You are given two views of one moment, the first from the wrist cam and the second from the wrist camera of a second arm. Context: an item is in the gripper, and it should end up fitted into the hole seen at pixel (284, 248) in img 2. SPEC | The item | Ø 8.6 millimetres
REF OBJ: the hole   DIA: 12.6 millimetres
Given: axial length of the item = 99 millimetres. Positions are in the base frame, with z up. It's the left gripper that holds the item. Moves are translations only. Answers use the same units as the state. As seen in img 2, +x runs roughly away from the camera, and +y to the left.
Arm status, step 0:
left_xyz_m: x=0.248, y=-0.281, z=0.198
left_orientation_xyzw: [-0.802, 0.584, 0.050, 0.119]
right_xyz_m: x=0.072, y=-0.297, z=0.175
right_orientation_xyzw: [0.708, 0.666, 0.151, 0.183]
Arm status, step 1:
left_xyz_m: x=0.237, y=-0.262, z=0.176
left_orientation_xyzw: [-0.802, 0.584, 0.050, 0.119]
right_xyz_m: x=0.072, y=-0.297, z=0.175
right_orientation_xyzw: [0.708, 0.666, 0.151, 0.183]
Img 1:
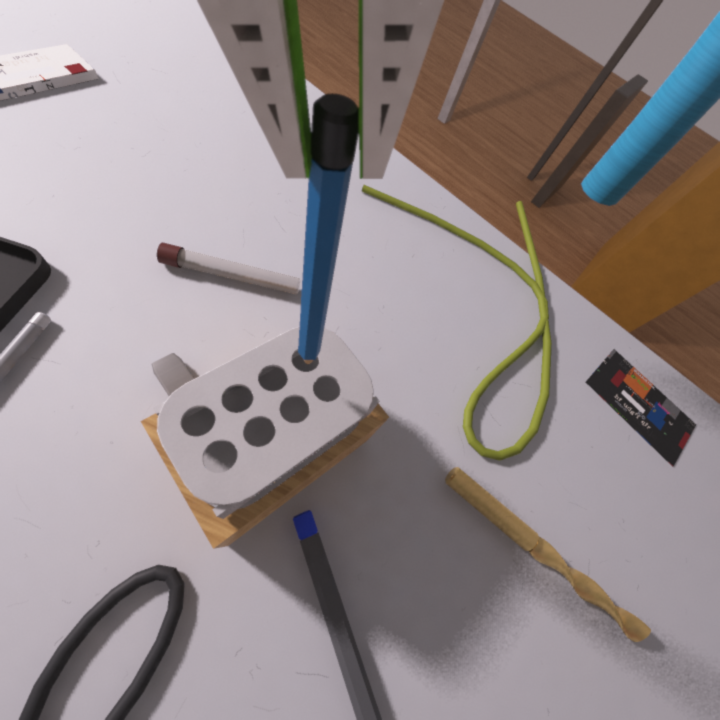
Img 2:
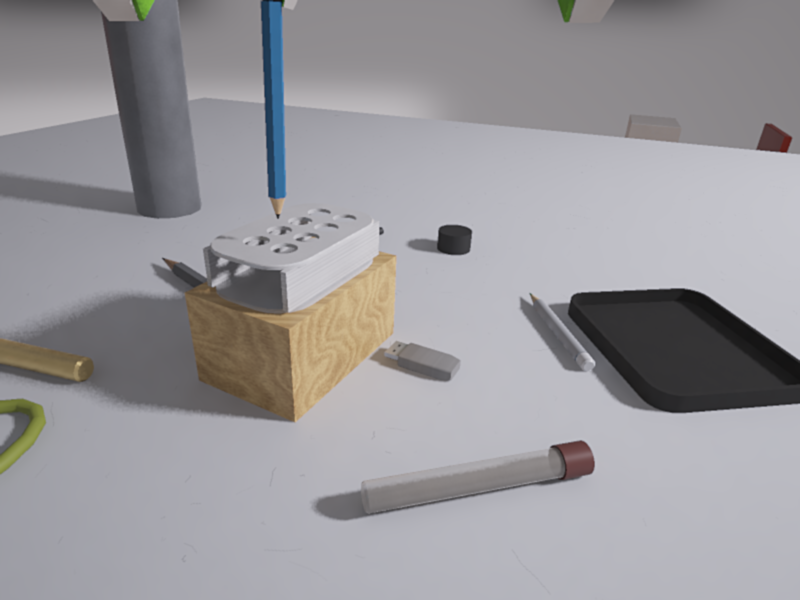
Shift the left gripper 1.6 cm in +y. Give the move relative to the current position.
x=0.000, y=0.016, z=0.000

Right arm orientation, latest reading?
[0.708, 0.666, 0.151, 0.183]

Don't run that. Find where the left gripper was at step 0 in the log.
x=0.248, y=-0.281, z=0.198

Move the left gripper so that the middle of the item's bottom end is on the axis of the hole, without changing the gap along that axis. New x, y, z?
x=0.230, y=-0.265, z=0.176
